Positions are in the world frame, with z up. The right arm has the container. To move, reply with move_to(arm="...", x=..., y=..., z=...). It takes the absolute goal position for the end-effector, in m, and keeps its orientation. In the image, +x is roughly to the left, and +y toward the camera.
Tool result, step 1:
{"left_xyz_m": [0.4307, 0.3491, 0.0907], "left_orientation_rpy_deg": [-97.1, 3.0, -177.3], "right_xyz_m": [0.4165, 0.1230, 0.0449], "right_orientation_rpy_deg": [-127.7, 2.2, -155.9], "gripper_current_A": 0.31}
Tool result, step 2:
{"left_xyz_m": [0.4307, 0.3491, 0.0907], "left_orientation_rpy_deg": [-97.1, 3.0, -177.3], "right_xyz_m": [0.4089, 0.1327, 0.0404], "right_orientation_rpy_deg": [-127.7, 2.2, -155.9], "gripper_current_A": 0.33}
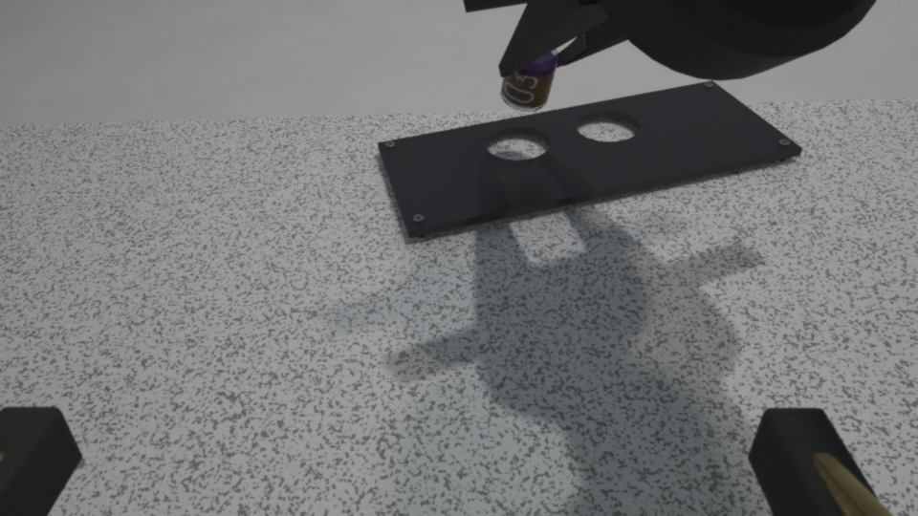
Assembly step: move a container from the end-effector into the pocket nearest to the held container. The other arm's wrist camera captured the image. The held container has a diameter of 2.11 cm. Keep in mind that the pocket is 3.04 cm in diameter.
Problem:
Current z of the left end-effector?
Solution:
0.0907 m
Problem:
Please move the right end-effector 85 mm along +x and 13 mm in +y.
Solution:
move_to(arm="right", x=0.4939, y=0.1457, z=0.0404)
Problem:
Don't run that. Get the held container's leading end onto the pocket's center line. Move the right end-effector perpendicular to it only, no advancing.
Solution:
move_to(arm="right", x=0.4114, y=0.1283, z=0.0404)
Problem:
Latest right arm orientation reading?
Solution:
[-127.7, 2.2, -155.9]
